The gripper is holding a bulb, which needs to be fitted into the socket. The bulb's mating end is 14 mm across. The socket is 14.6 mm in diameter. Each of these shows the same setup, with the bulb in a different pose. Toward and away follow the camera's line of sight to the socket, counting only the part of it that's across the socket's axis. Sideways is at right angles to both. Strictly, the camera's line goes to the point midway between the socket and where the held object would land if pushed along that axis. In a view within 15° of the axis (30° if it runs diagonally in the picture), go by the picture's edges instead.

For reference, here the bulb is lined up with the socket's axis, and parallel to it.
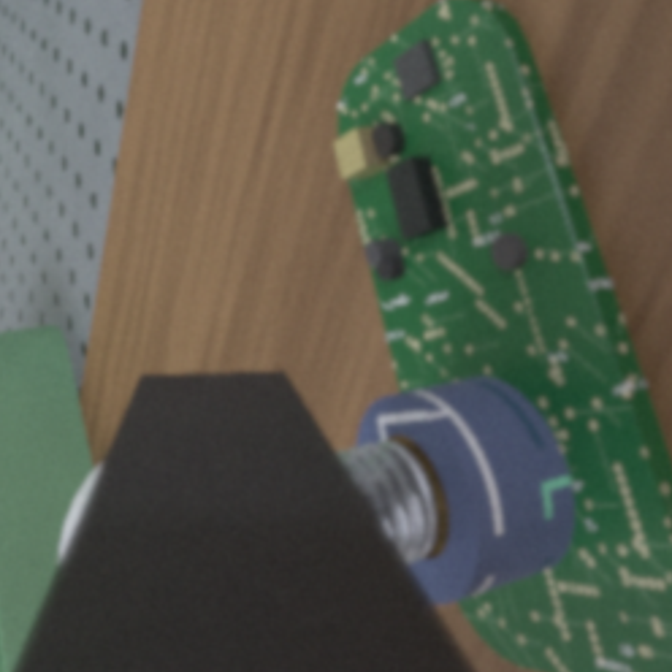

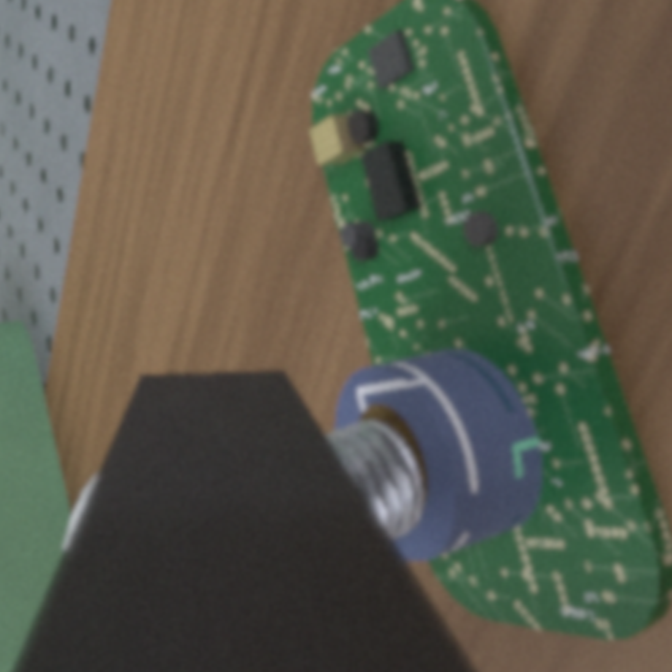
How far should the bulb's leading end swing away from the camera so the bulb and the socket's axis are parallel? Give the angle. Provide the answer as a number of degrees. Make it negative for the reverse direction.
-2
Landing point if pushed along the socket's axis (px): (403,469)

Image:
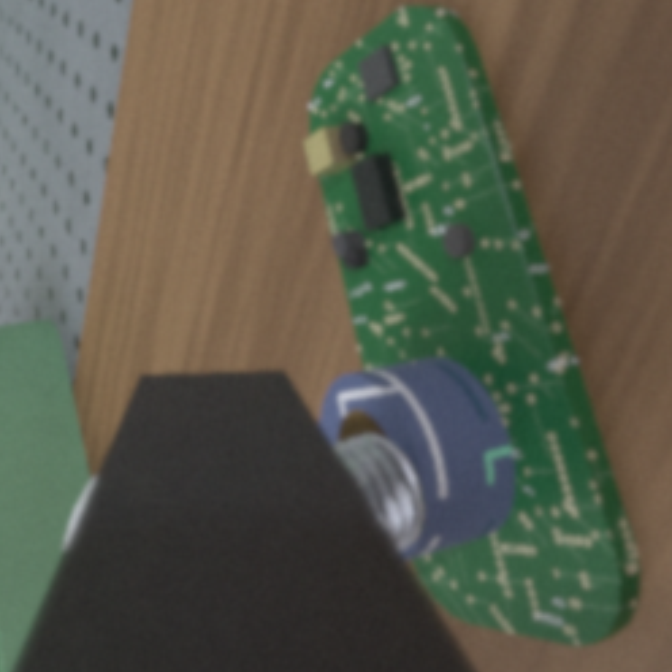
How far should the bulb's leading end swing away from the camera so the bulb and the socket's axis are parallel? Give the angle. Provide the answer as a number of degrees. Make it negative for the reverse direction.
-7
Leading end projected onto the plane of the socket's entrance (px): (398,486)

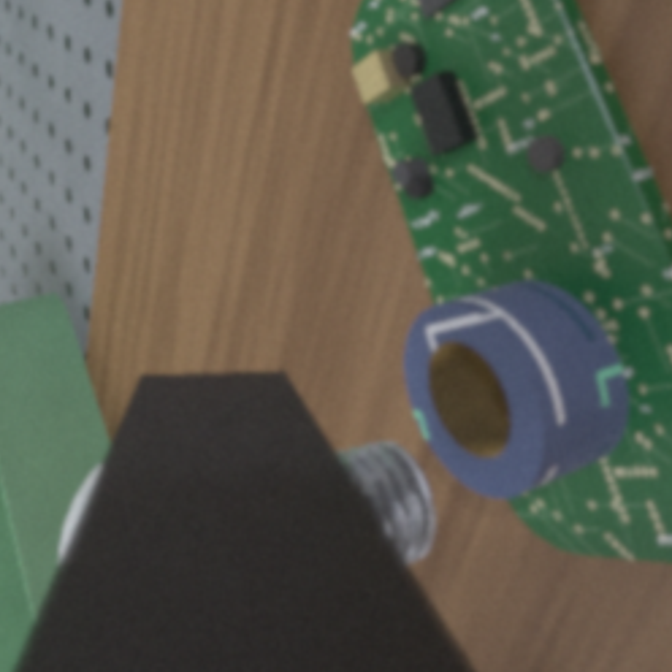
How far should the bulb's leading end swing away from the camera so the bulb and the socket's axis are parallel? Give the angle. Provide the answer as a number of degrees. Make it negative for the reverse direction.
0
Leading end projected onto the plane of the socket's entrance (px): (460,474)

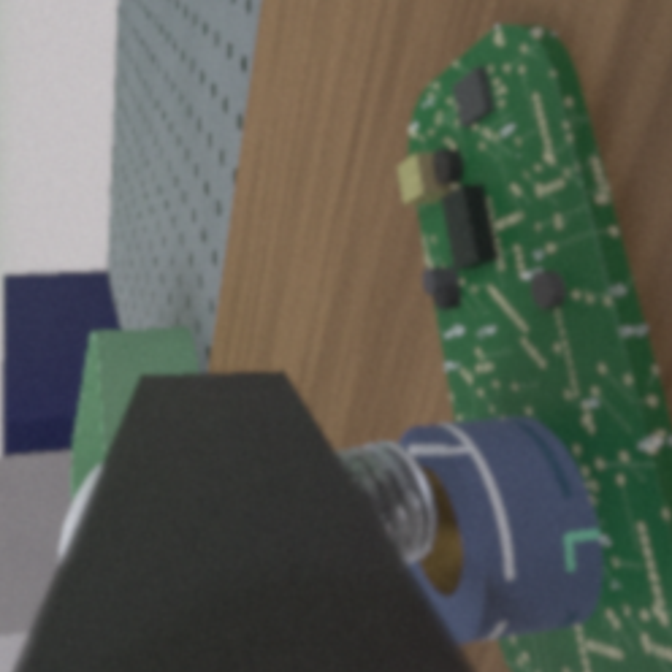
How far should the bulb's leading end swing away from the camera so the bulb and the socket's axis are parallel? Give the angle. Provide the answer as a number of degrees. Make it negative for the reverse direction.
-10
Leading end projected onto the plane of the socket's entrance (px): (428,495)

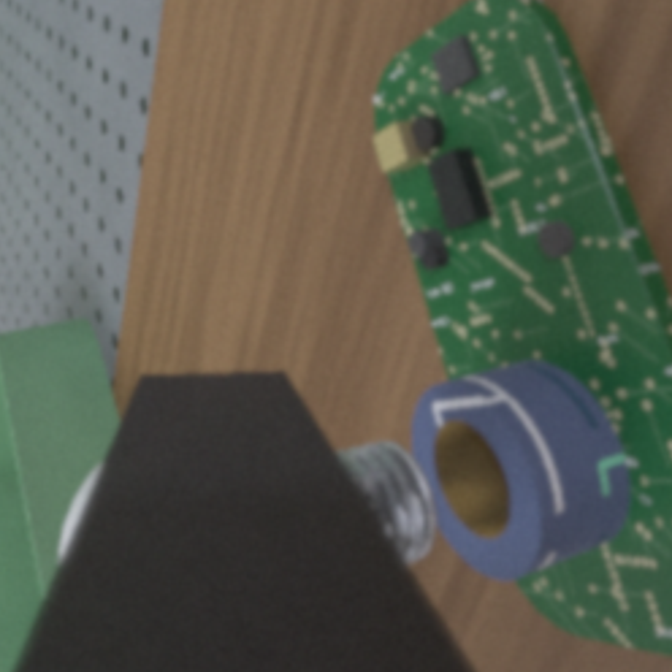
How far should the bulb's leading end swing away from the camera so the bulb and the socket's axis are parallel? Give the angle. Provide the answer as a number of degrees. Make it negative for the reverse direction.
-1
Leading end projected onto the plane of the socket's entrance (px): (469,476)

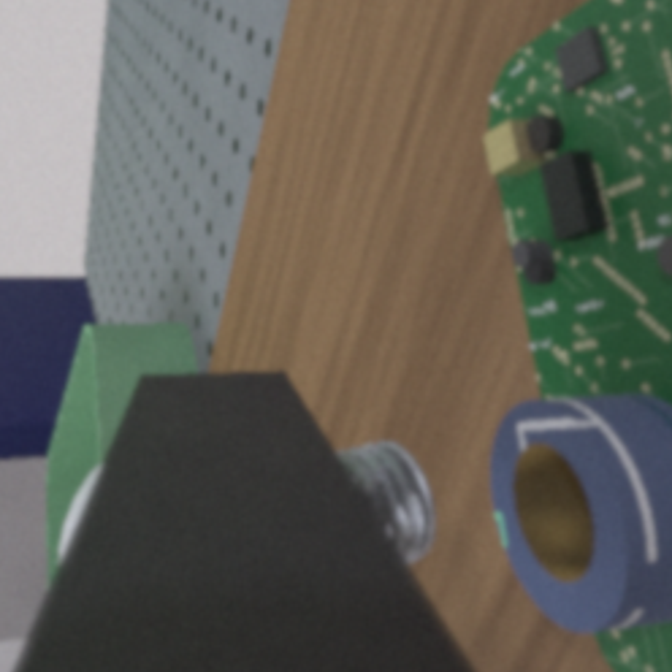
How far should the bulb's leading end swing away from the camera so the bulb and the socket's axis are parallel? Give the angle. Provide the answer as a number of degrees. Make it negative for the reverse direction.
-7
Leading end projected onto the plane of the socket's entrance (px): (489,490)

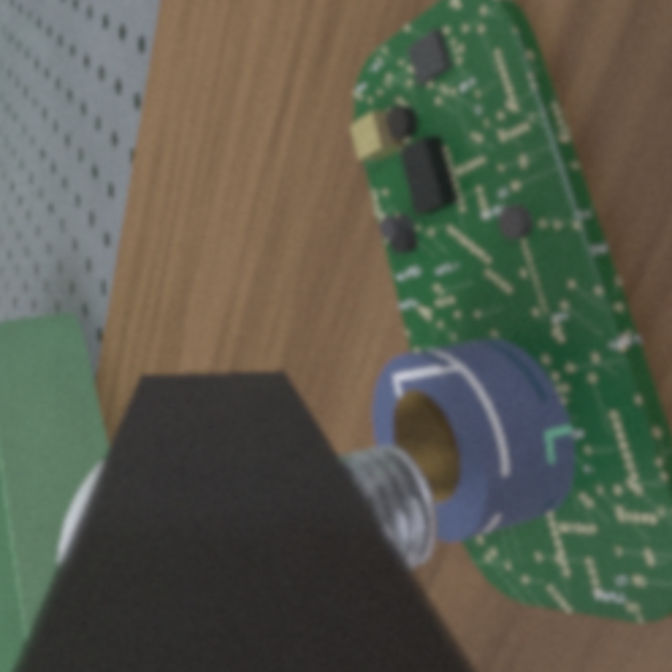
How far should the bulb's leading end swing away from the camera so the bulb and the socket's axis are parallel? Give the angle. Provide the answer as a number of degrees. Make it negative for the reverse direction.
0
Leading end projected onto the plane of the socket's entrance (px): (462,487)
